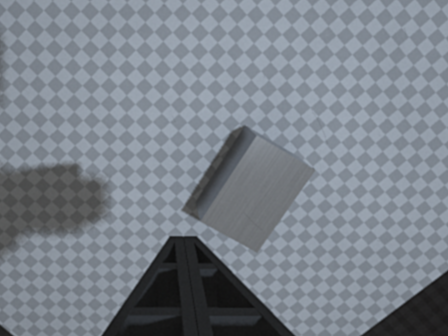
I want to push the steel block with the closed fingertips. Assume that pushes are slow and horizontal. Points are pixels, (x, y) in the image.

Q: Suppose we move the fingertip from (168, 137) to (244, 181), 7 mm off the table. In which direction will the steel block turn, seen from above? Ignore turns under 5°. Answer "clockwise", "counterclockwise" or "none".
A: none
